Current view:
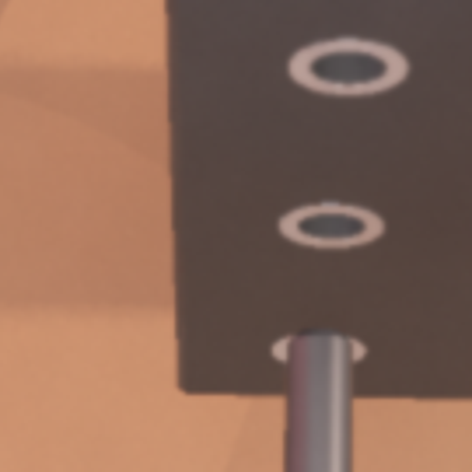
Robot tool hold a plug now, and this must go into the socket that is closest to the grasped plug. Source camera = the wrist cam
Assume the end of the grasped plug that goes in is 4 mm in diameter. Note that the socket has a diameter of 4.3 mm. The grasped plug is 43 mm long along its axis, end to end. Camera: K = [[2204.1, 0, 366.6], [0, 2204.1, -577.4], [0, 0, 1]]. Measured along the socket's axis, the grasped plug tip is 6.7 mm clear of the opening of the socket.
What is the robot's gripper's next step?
Shift the plug 1 mm right. Then slide it straight in.
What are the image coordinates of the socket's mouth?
(331,225)
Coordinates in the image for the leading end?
(320,336)
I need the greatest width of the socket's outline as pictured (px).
69 px
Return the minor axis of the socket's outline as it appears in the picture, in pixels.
27 px
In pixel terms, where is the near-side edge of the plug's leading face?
(320,328)
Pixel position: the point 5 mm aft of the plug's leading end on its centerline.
(318,425)
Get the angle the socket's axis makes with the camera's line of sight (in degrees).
68°
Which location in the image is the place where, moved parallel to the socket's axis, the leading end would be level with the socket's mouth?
(321,225)
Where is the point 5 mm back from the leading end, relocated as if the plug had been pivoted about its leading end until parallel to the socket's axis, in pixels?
(318,425)
